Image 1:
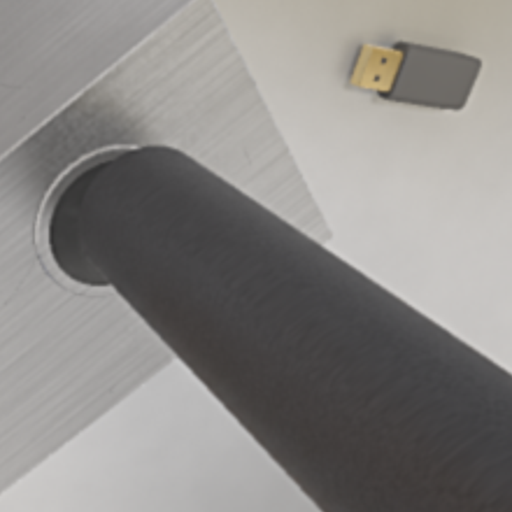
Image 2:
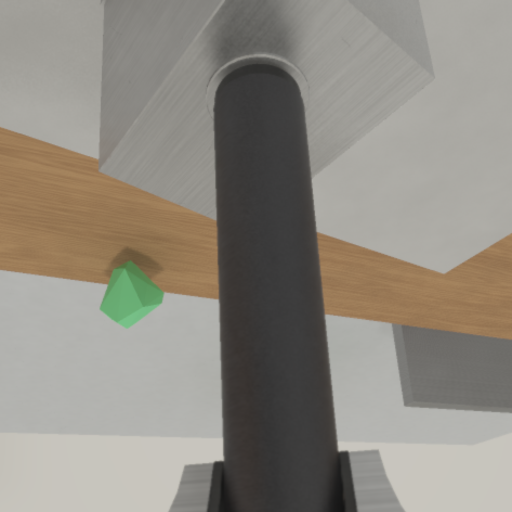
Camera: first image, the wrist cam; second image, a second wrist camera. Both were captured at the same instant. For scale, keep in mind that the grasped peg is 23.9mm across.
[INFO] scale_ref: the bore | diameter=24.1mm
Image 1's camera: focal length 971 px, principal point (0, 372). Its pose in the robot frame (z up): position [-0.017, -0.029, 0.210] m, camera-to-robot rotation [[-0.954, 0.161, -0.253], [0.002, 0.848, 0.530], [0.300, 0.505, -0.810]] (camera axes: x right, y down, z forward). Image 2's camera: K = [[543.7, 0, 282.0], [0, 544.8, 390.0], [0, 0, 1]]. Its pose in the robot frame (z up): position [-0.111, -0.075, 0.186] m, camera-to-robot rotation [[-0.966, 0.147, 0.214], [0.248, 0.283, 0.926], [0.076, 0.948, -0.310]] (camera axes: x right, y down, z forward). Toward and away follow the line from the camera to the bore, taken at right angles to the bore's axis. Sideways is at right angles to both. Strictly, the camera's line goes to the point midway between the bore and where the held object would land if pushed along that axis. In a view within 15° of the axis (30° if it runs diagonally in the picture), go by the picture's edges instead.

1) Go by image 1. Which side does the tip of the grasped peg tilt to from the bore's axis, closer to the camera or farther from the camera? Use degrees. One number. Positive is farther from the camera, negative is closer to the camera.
1

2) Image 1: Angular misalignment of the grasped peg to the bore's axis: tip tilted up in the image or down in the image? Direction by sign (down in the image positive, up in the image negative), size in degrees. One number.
1
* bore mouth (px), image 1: (112, 225)
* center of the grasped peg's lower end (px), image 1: (144, 215)
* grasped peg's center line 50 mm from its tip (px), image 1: (310, 358)
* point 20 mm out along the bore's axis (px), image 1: (161, 272)
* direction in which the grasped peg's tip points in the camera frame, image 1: [-0.29, -0.49, 0.82]
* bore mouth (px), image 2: (258, 102)
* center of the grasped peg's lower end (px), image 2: (259, 113)
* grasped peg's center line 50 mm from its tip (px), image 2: (269, 280)
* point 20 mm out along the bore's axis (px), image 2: (262, 161)
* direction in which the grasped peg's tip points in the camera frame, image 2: [-0.06, -0.94, 0.33]
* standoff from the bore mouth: 9.6 mm
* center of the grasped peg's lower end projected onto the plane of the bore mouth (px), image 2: (256, 84)
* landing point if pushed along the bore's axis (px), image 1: (121, 194)
